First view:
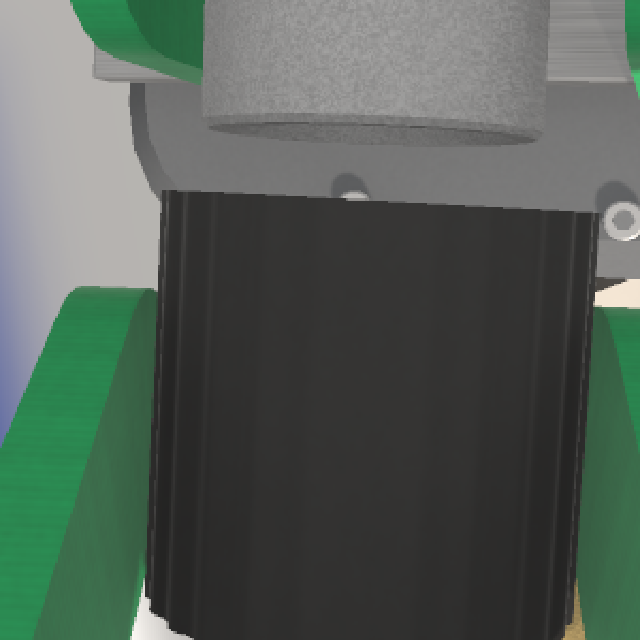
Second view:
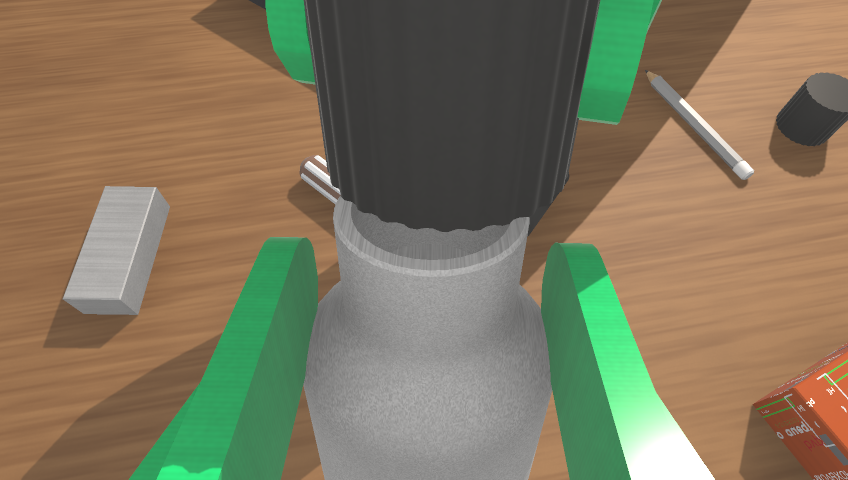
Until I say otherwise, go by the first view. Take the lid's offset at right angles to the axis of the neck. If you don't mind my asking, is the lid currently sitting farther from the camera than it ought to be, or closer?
closer
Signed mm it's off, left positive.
-1 mm
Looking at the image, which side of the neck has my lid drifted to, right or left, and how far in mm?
Right, 1 mm
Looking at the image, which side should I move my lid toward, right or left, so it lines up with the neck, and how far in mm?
Left, 1 mm
